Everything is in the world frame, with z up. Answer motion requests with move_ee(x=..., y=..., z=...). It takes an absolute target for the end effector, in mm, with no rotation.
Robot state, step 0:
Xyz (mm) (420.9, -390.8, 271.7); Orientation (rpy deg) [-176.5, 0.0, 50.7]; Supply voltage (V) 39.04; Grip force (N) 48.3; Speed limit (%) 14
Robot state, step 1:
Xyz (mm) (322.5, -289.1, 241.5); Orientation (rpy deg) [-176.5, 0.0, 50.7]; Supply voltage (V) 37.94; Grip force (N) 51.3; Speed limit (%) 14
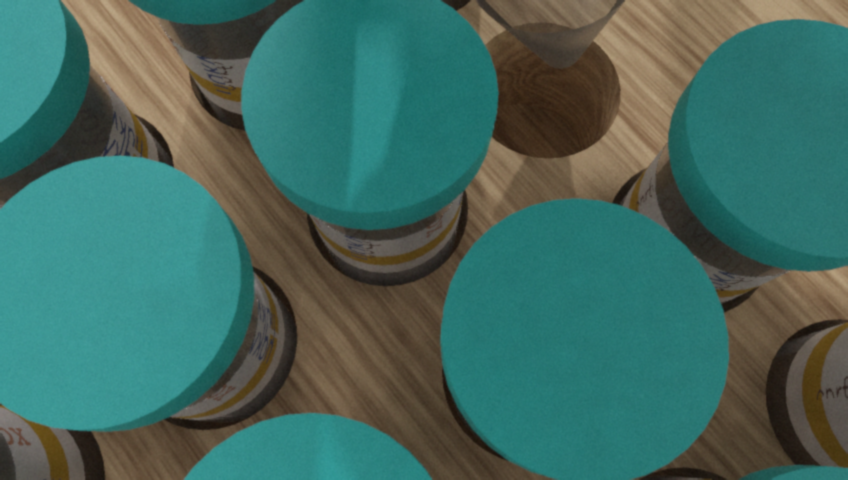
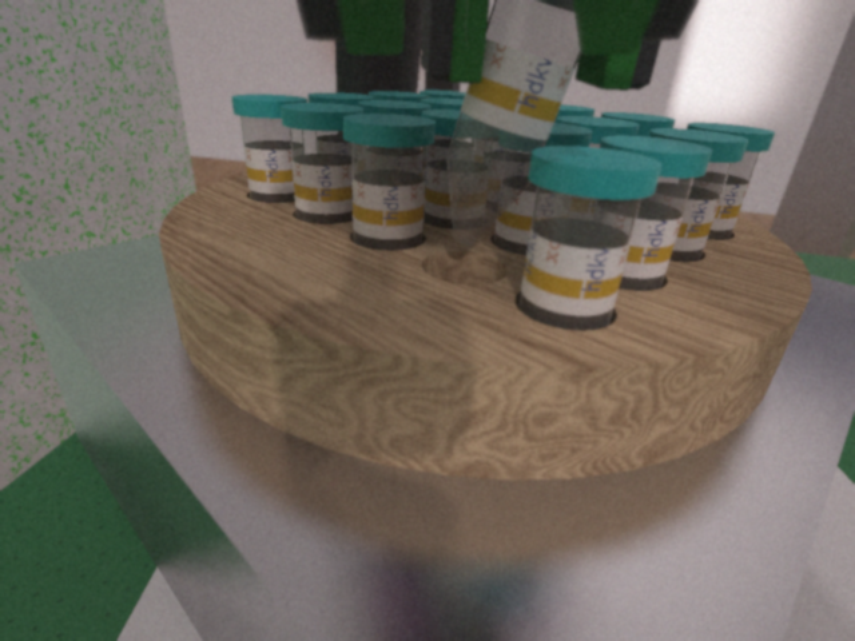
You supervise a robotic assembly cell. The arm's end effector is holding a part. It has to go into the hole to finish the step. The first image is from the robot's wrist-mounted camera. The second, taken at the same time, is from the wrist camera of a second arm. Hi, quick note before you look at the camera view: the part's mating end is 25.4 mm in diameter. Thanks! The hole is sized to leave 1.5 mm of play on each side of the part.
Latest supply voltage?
37.94 V

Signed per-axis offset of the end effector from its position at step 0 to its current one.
(-98.4, 101.7, -30.2)
